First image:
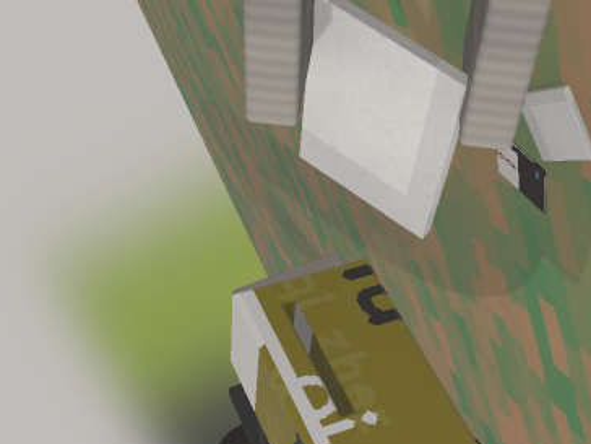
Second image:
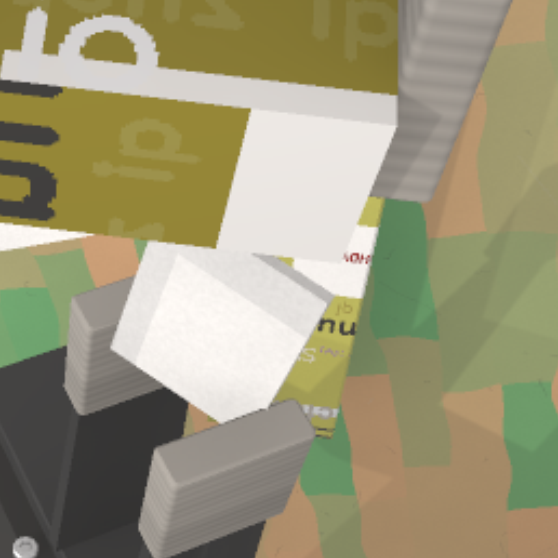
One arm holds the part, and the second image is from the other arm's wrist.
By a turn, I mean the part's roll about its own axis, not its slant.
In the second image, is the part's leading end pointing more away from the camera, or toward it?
Toward

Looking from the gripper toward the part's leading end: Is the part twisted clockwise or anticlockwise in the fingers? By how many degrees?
Clockwise, 31°
